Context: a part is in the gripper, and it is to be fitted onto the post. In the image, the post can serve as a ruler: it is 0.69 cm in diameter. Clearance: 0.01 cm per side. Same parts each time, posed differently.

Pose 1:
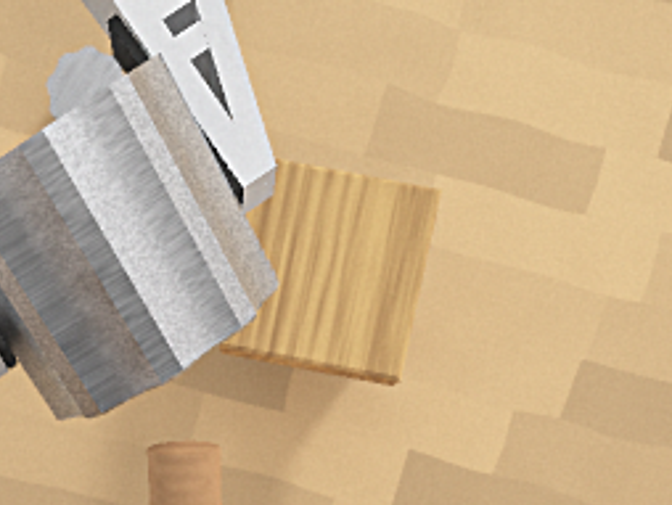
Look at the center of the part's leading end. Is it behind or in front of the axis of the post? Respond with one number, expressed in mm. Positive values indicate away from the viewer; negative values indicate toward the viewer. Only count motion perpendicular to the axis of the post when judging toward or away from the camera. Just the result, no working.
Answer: -1
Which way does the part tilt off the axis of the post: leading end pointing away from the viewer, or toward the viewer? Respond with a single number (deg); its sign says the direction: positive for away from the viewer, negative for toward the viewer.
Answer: 8
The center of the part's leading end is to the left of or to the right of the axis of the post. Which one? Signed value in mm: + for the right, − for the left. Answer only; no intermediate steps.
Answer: -1
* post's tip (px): (183, 447)

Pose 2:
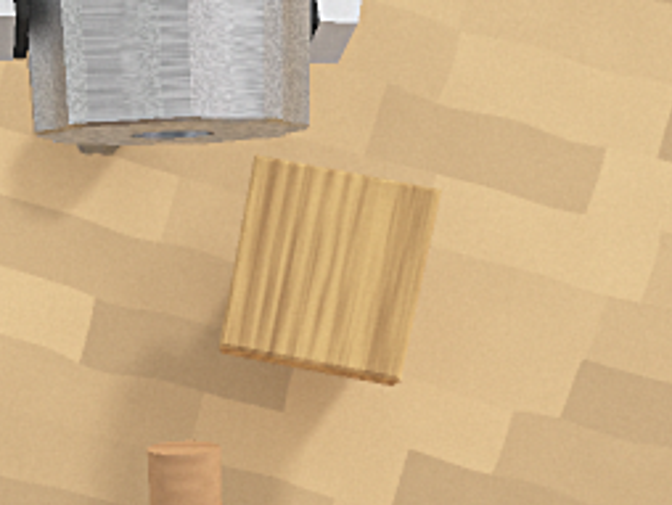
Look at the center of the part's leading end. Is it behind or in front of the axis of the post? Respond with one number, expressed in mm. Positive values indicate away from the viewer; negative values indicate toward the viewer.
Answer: 0
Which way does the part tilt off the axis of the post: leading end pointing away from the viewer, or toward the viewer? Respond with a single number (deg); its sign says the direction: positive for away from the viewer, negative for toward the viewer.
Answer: 0
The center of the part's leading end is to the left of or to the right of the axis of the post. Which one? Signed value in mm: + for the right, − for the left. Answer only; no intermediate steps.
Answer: 0
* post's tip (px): (183, 447)
